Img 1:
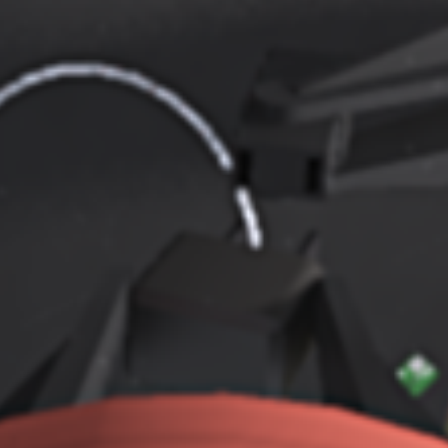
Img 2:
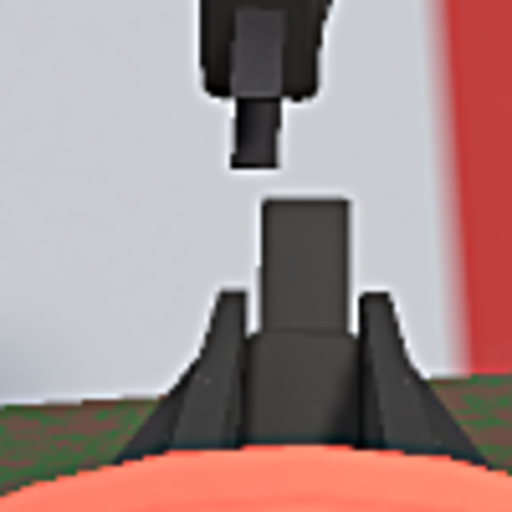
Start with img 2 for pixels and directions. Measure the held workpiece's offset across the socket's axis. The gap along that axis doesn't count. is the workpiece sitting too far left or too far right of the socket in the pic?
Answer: too far left

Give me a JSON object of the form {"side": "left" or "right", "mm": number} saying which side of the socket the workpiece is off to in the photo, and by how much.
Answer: {"side": "left", "mm": 6.8}

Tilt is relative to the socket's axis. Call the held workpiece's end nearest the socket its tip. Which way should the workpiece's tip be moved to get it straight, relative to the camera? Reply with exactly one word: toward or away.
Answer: away

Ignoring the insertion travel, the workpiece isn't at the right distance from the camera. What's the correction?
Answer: Move it farther from the camera.

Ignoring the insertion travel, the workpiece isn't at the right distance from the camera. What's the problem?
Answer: It's too close to the camera.
